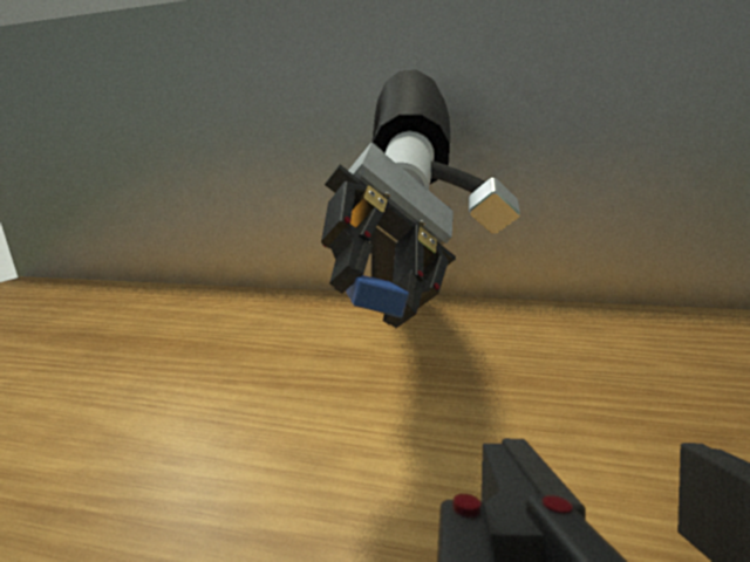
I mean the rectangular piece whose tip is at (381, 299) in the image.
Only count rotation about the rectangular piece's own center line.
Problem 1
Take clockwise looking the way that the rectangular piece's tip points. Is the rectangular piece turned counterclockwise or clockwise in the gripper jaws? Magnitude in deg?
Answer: clockwise, 20°
